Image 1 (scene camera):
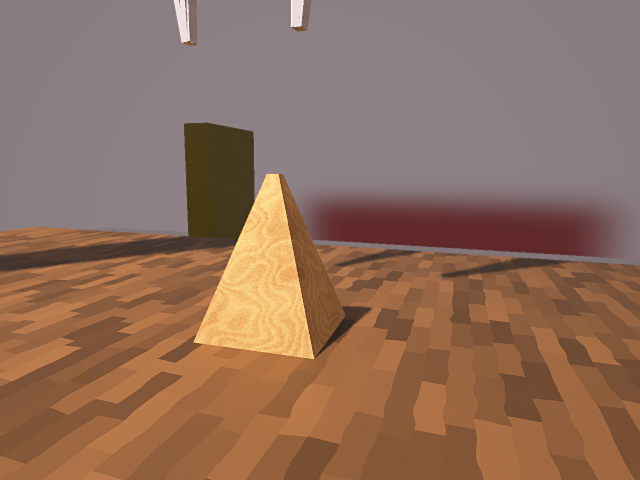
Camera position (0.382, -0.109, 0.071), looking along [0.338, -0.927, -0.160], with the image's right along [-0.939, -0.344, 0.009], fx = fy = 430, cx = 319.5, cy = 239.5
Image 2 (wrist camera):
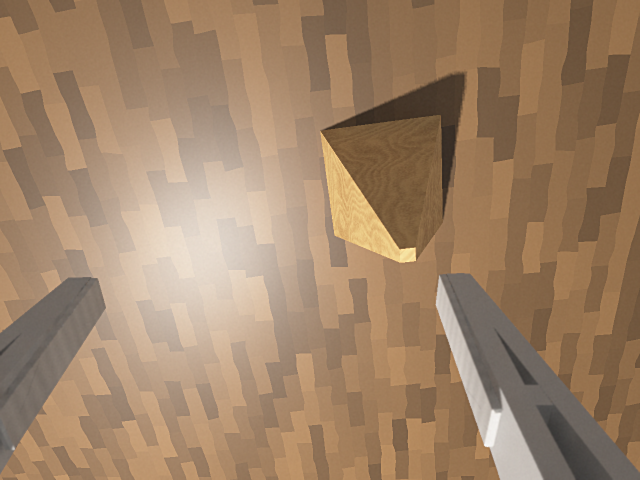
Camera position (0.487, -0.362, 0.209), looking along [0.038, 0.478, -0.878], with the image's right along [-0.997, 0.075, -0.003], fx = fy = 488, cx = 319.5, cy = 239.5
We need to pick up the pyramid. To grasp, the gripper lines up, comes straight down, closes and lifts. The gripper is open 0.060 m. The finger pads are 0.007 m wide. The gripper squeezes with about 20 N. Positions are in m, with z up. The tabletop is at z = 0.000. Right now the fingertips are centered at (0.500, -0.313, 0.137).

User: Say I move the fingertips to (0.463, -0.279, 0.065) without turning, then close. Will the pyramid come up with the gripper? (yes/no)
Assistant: yes
